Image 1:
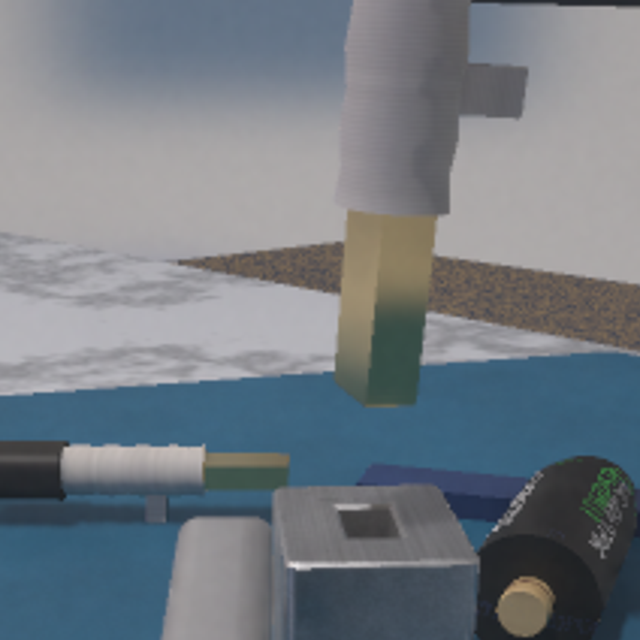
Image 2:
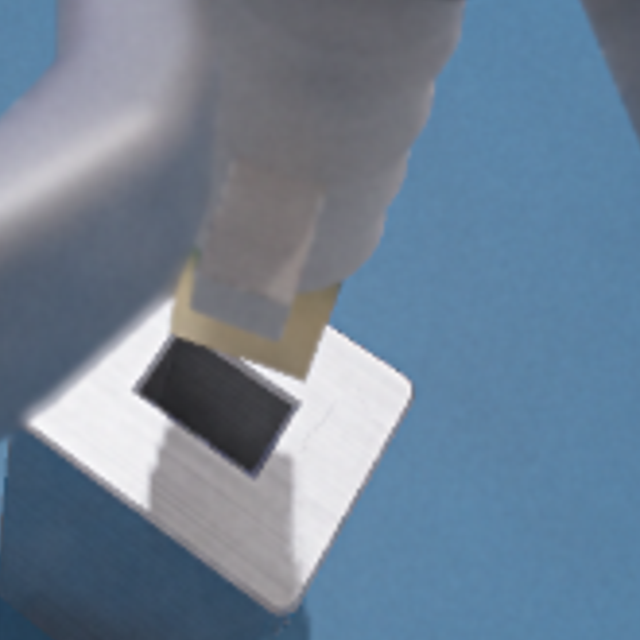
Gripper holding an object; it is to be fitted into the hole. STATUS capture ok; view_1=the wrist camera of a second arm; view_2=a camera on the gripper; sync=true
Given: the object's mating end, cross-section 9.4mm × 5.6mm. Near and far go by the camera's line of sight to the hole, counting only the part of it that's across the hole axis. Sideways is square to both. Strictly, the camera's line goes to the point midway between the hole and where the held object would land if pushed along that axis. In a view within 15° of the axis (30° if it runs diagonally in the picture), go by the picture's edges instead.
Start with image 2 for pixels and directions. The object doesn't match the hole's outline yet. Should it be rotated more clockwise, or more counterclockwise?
It should be rotated more clockwise.
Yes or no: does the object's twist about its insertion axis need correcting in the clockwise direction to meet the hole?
Yes
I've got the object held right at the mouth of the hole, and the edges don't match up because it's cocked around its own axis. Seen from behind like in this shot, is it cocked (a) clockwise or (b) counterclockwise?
b
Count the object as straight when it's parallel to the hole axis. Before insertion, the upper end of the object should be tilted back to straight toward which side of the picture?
Right
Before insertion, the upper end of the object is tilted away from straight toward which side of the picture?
Left
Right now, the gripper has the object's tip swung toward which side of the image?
Right
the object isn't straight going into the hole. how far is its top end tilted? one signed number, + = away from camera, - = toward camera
-3°
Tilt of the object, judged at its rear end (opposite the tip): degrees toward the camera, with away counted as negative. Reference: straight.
3°
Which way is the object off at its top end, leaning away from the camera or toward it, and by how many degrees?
Toward the camera, 3°
